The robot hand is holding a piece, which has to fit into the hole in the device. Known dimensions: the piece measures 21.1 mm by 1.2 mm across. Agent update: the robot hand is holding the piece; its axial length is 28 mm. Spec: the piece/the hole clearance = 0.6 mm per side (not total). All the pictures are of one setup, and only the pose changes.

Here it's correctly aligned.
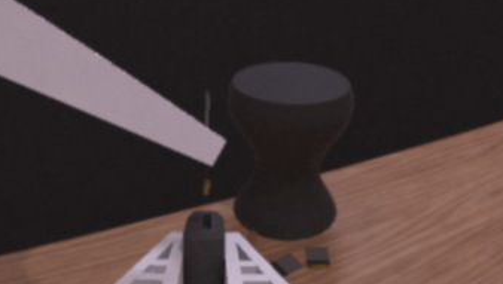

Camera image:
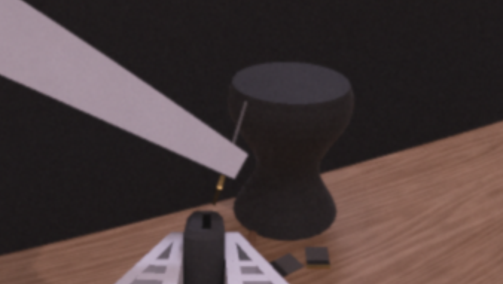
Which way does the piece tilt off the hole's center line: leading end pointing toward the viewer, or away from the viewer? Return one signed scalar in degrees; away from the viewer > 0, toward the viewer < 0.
-24
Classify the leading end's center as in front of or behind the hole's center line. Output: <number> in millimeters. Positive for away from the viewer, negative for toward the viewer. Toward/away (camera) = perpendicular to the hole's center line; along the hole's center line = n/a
0
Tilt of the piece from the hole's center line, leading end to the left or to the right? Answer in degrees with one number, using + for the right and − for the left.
-16
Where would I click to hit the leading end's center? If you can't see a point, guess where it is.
(216, 197)

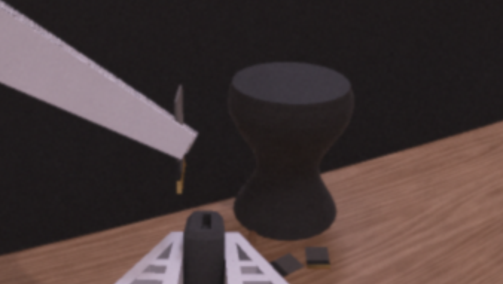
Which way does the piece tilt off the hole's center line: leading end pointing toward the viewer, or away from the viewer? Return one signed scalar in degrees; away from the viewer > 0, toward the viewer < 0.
18
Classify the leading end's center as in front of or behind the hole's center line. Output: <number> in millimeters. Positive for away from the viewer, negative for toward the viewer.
10
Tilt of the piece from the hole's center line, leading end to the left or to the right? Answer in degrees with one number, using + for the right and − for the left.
2
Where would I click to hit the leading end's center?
(181, 178)

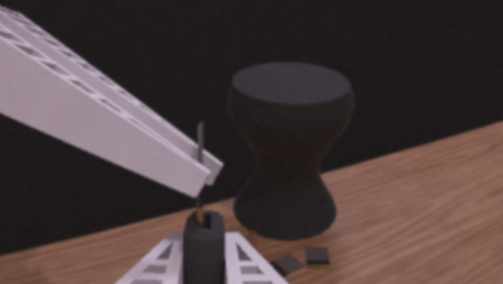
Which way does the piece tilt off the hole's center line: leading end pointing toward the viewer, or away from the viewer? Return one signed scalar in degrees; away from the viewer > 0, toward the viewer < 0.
-4
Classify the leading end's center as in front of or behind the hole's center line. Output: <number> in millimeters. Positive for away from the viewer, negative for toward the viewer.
0
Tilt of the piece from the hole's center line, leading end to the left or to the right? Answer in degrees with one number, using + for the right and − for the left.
0
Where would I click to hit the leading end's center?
(199, 217)

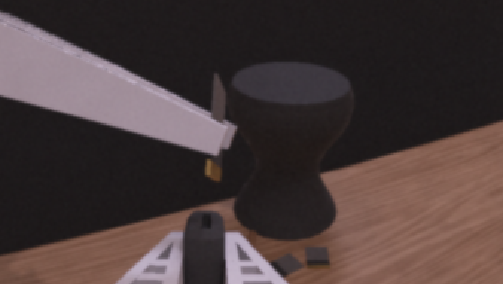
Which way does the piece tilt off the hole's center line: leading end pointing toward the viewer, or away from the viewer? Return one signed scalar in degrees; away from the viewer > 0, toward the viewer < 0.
-11
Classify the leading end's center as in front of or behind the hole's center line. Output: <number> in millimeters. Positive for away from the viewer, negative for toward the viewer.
-4
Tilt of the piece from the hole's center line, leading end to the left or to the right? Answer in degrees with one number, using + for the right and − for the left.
-4
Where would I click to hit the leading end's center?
(213, 178)

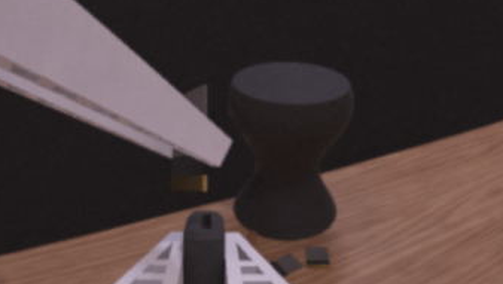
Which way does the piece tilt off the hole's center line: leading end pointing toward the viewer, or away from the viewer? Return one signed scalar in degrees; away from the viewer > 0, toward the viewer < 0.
-9
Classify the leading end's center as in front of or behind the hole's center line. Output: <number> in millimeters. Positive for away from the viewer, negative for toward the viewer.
-8
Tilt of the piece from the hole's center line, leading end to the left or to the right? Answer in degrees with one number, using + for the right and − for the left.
0
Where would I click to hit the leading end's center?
(187, 191)

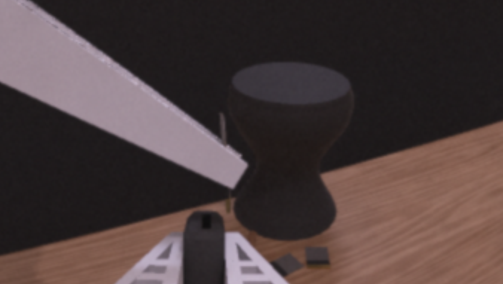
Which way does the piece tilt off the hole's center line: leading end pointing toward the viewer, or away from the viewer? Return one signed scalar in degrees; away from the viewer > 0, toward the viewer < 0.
-3
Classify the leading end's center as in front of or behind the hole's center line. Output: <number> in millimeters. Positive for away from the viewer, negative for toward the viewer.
1
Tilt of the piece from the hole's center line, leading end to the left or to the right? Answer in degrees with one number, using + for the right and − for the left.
5
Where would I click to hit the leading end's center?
(228, 208)
